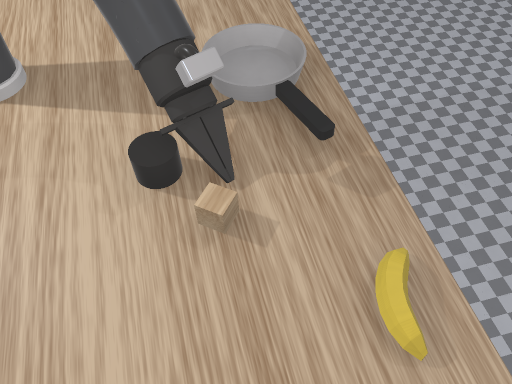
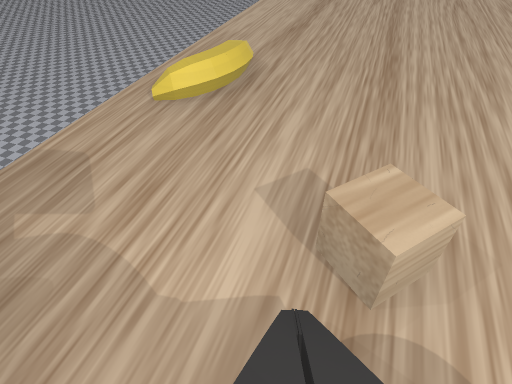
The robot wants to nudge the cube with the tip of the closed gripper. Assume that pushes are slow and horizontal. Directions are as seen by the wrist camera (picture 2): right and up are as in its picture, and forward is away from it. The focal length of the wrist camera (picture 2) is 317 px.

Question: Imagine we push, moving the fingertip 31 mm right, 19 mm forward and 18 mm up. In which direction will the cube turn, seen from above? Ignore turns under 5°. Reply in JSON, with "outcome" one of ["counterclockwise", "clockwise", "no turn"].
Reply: {"outcome": "no turn"}

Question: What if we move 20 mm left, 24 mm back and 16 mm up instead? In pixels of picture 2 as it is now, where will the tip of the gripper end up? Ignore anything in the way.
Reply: [230, 298]
